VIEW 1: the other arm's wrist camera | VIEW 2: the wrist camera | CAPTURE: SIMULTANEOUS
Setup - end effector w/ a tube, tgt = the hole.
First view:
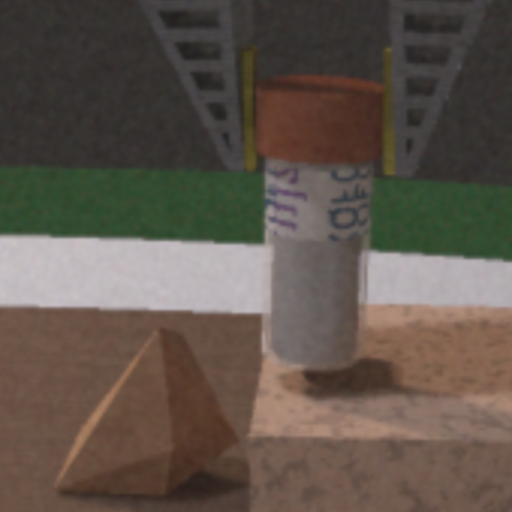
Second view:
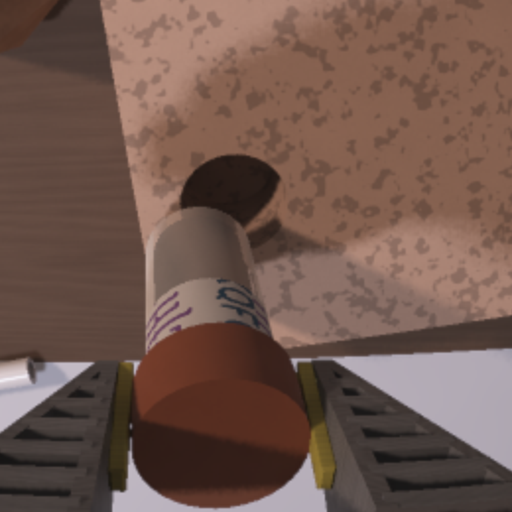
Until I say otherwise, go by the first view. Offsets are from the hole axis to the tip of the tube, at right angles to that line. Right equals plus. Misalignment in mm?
-8.8 mm
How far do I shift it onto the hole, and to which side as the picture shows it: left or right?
8.8 mm to the right
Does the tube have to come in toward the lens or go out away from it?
out
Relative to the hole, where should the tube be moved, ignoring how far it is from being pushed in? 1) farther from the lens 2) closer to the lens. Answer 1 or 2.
1
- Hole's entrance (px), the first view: (354,373)
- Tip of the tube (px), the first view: (313,356)
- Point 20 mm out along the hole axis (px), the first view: (354,284)
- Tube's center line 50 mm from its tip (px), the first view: (319,124)
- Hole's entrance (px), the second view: (234,204)
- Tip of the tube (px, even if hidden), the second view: (197,251)
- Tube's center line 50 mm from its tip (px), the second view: (217,412)
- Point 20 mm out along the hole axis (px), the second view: (241,250)
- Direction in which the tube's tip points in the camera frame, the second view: [-0.04, -0.47, 0.88]
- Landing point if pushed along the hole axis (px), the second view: (197,238)
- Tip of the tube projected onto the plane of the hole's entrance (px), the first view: (313,382)
